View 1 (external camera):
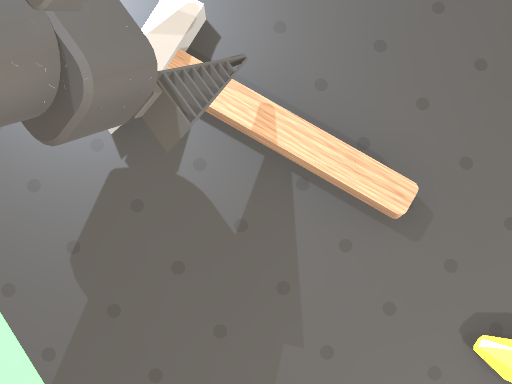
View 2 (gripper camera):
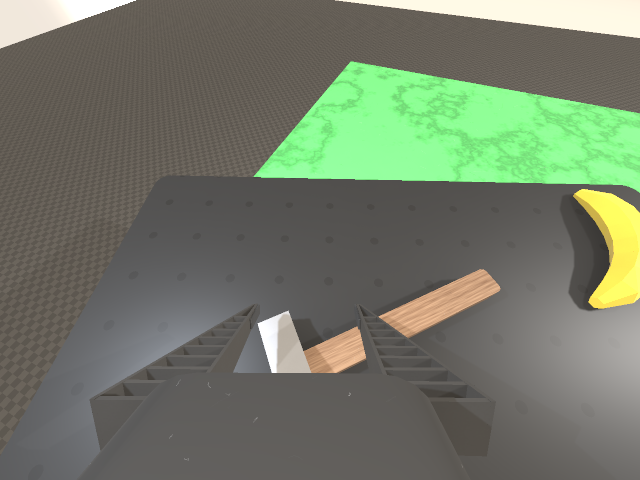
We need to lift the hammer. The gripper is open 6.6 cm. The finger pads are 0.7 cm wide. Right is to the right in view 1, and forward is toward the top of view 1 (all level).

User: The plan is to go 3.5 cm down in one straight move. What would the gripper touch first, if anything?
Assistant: The hammer
